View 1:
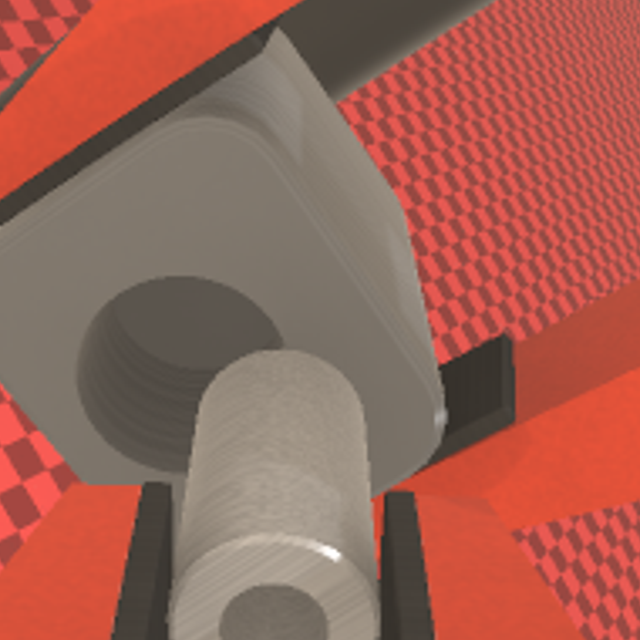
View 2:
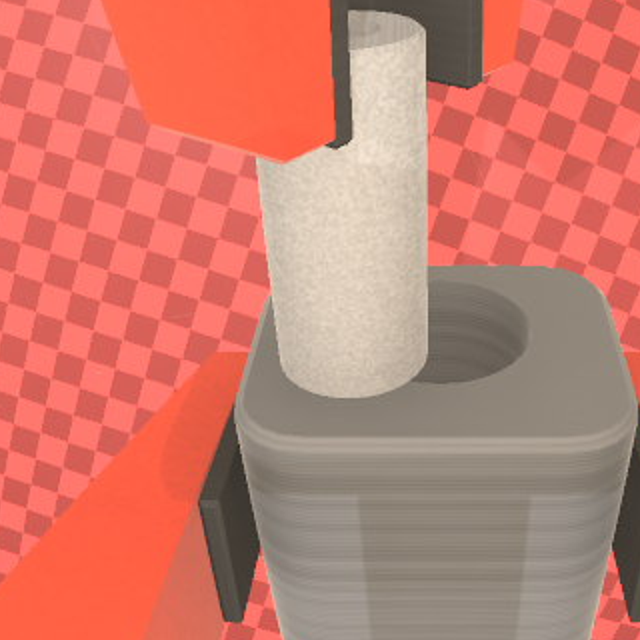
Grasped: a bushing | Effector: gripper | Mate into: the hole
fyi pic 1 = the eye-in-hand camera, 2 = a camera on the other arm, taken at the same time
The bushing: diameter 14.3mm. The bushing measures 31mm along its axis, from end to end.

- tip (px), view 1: (280,426)
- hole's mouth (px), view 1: (182,377)
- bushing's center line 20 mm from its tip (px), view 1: (276,544)
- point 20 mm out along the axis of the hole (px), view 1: (162,489)
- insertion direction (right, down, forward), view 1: [0.01, -0.52, 0.86]
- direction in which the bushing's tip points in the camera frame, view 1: [0.01, -0.52, 0.86]
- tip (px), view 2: (353,351)
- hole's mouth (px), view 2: (440,328)
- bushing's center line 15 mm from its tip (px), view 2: (344,211)
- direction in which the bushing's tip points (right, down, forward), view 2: [0.00, 0.78, 0.63]
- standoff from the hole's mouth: 0.0001 m
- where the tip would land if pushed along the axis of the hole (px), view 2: (353,353)
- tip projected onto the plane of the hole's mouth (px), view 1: (280,425)
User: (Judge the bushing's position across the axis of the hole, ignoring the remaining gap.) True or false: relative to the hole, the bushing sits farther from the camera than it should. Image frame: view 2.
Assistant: False
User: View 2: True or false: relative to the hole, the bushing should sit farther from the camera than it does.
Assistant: True
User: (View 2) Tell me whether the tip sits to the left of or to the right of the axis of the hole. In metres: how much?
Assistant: 0.0085 m left
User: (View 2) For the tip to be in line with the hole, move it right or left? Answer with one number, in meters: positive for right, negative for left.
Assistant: +0.0085
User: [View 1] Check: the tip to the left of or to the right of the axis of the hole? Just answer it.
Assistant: right
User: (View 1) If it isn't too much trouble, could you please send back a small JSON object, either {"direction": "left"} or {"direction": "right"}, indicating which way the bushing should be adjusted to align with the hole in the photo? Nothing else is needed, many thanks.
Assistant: {"direction": "left"}
